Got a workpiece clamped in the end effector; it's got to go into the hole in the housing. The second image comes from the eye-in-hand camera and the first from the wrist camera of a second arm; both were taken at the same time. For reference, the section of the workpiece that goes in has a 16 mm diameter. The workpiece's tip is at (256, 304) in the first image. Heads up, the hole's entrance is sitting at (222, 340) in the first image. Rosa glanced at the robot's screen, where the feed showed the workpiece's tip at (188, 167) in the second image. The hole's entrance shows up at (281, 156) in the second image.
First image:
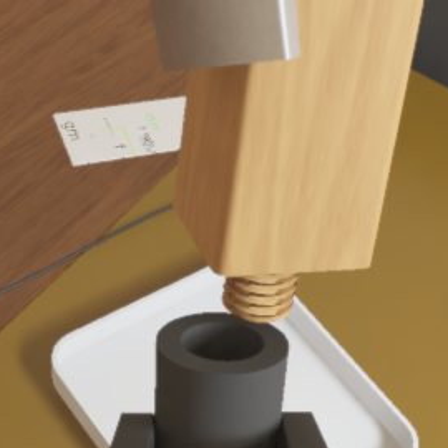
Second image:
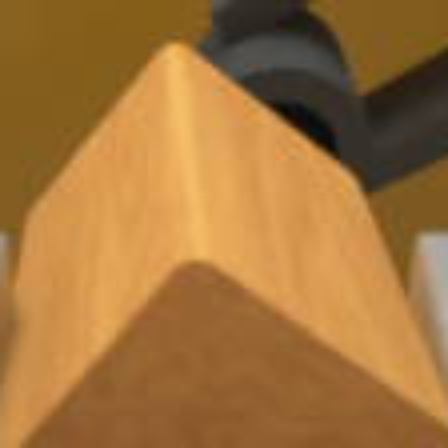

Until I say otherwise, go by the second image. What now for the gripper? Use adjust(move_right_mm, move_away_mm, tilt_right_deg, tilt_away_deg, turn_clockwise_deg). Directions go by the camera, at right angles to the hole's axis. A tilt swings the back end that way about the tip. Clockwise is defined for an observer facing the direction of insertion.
adjust(13.7, 0.4, -3, 6, 0)
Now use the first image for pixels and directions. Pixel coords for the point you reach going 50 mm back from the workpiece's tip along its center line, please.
(294, 65)
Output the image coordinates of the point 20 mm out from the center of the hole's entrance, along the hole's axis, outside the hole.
(228, 249)
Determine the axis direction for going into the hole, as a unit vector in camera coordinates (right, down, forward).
[-0.04, 0.85, 0.53]
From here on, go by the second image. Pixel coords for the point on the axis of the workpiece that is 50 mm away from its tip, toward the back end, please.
(203, 314)
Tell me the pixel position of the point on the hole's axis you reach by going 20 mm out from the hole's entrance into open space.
(289, 215)
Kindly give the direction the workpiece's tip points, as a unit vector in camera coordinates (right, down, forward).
[-0.05, -0.18, 0.98]
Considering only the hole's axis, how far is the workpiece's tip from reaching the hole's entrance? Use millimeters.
3.2 mm
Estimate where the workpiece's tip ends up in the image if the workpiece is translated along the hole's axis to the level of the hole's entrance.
(189, 158)
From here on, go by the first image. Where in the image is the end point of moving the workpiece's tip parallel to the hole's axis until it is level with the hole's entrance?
(255, 318)
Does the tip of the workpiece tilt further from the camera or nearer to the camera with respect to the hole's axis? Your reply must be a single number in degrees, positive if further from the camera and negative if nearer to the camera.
5
